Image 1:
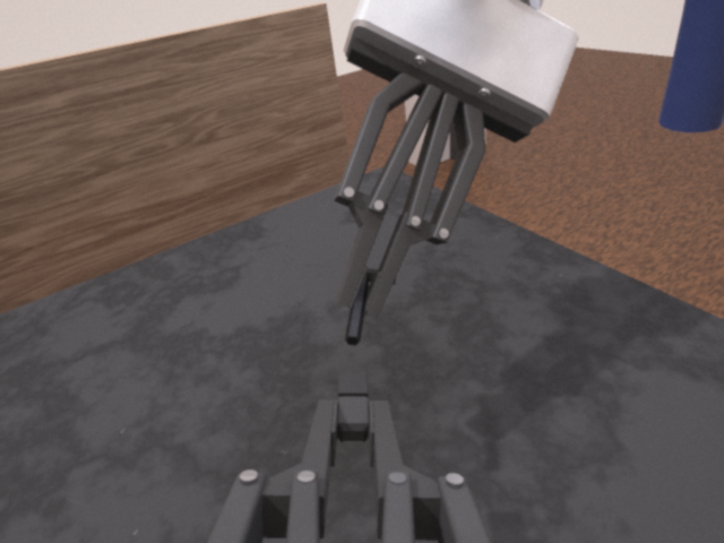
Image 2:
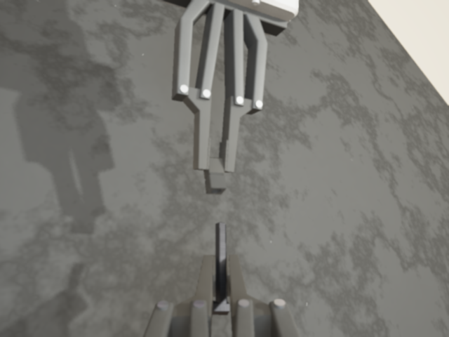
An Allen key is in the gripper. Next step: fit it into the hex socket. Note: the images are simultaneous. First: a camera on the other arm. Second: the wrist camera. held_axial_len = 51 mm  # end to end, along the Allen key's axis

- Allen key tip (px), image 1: [352, 341]
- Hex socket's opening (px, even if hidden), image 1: [352, 381]
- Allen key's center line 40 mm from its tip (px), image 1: [362, 283]
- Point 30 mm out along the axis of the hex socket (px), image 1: [352, 327]
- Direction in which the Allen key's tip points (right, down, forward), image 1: [-0.11, 0.60, -0.79]
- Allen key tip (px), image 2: [220, 223]
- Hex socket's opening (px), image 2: [216, 191]
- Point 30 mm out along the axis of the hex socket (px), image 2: [222, 236]
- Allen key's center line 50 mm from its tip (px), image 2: [221, 313]
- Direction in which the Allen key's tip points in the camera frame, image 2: [-0.01, -0.86, 0.51]
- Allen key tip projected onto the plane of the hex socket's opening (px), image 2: [216, 191]
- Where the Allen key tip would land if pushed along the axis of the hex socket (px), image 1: [352, 382]
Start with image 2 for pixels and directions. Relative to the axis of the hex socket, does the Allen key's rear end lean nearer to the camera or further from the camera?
Nearer
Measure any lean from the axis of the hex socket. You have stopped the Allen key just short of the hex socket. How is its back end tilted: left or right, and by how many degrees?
Left, 7°
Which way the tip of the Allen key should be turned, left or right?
It should be turned to the left.
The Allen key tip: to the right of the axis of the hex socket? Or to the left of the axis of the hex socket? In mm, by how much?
0.0 mm
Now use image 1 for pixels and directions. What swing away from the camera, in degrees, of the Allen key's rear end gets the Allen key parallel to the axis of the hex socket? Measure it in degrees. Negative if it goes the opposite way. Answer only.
0
